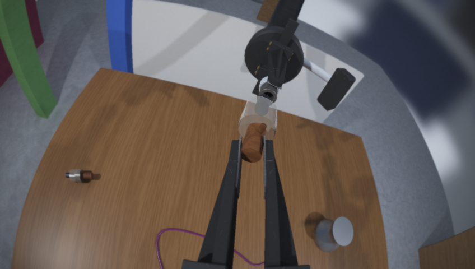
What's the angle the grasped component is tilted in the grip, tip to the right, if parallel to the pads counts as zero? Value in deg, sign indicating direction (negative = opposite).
+8

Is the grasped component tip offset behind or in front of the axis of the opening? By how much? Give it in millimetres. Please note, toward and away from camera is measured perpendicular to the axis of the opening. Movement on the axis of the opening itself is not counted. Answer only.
In front, 9 mm

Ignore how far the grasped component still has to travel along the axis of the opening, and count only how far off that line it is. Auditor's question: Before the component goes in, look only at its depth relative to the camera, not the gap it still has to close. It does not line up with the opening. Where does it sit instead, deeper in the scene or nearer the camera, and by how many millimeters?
Nearer the camera, 9 mm

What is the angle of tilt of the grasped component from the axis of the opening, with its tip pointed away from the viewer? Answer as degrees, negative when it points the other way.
0

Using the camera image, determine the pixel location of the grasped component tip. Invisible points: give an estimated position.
[263, 99]

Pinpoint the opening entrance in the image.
[267, 97]

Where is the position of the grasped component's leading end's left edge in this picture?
[257, 98]

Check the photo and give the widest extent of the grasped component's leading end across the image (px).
12 px

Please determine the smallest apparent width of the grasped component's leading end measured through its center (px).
10 px

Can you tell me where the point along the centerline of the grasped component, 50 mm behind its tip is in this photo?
[253, 141]

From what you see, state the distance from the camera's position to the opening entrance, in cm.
18.3 cm

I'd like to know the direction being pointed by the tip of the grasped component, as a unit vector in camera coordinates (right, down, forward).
[0.21, -0.67, 0.71]

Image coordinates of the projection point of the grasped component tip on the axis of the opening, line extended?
[265, 108]

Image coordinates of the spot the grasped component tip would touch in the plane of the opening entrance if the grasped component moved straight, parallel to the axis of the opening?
[265, 88]
